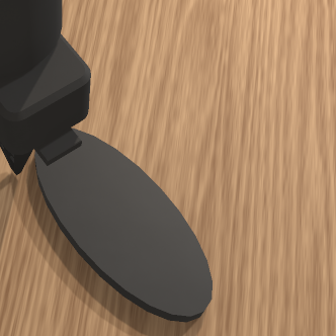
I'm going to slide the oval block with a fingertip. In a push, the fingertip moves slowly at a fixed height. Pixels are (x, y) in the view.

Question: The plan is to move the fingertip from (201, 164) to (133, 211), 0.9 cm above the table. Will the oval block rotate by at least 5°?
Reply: No
